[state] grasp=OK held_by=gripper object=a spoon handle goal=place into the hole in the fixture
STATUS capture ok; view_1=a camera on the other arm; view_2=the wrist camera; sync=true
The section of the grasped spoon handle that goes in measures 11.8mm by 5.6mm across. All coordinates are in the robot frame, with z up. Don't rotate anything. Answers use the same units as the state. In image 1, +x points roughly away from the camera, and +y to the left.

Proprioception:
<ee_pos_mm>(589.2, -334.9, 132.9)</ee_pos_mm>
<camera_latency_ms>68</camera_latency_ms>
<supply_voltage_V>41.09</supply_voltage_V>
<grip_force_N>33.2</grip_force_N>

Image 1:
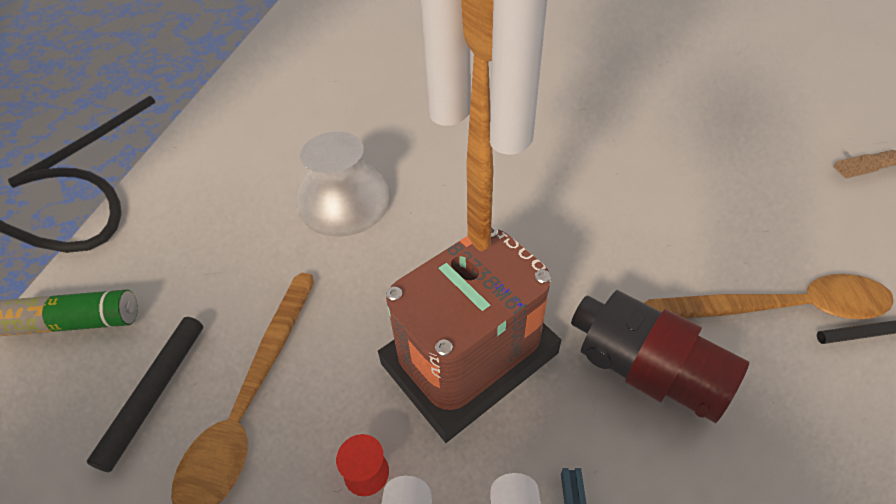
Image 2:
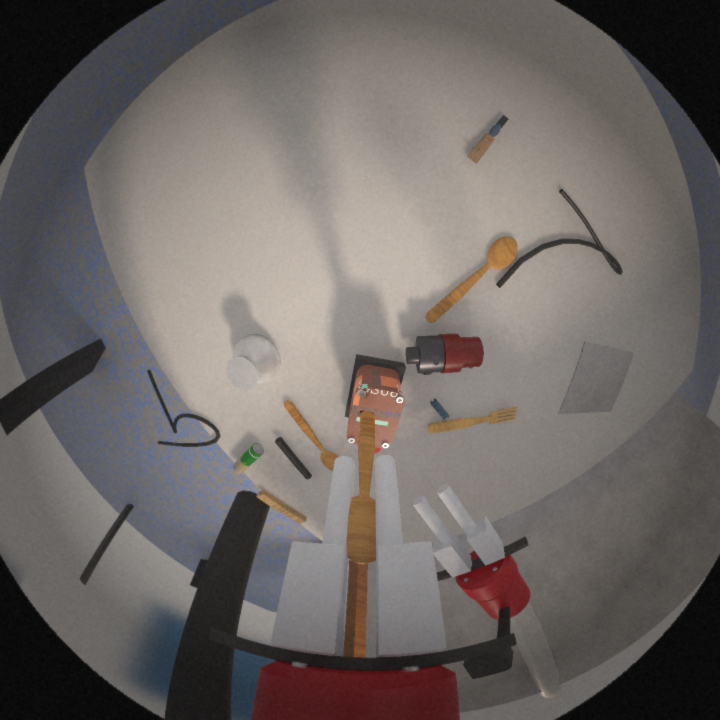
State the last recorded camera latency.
68 ms
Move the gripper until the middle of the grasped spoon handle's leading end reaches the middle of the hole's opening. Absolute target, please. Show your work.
Now at (589.2, -334.9, 132.9)
Move by (-5.9, 5.1, -8.4)
x: 589.2 - 5.9 = 583.3
y: -334.9 + 5.1 = -329.8
z: 132.9 - 8.4 = 124.5
Answer: (583.3, -329.8, 124.5)
